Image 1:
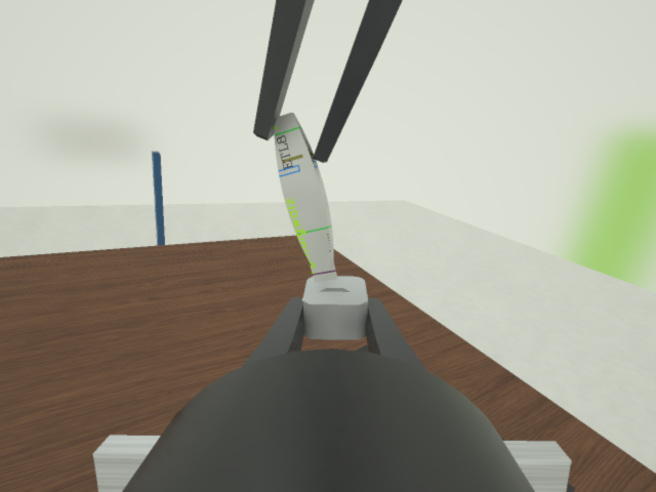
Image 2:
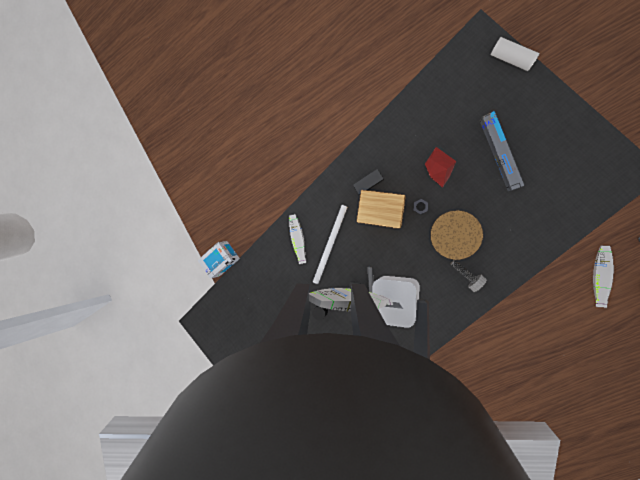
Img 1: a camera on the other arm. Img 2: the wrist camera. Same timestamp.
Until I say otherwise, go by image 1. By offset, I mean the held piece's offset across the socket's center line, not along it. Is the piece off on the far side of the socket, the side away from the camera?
Yes
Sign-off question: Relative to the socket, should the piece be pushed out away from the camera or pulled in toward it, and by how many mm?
In toward the camera, 4.1 mm
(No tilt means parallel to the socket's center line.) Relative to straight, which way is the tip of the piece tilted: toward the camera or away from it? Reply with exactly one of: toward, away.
toward
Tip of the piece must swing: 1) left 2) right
1
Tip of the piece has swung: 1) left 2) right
2
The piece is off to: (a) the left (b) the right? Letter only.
a
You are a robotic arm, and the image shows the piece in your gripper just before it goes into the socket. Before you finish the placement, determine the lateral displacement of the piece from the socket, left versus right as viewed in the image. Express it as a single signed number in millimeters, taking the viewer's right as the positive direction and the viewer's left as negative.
-3.7 mm
